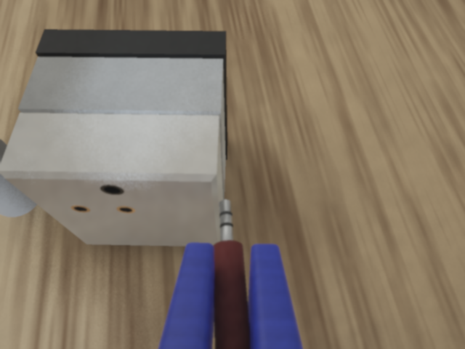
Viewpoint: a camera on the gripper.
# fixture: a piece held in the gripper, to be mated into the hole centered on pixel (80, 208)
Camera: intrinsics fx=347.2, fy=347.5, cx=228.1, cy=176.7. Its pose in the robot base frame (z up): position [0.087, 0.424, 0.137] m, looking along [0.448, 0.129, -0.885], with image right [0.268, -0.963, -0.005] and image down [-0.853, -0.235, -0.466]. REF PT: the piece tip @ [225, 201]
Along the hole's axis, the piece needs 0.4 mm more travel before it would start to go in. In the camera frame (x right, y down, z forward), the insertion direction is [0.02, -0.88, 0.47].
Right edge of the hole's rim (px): [87, 209]
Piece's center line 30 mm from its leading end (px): [231, 311]
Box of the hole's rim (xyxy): [73, 206, 87, 211]
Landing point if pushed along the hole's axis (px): [225, 200]
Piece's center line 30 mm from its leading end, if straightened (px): [222, 316]
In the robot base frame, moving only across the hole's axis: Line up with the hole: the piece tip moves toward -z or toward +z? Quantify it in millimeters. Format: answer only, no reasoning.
-z, 8.2 mm
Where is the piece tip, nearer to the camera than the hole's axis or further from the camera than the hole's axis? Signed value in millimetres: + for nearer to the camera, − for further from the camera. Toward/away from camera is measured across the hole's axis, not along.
18.9
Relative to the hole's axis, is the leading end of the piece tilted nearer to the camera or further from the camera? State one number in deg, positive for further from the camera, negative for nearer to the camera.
11
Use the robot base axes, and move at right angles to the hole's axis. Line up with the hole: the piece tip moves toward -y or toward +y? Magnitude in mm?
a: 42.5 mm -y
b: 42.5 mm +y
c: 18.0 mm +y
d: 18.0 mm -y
b
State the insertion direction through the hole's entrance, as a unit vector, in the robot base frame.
[0.97, 0.25, 0.00]
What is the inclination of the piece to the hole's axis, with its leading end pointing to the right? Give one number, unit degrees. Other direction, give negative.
-1
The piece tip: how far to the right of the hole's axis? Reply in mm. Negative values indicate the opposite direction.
40.4
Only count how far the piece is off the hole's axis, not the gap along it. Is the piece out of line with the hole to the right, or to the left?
right
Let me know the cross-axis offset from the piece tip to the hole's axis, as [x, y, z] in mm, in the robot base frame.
[-10.9, 42.5, -8.2]
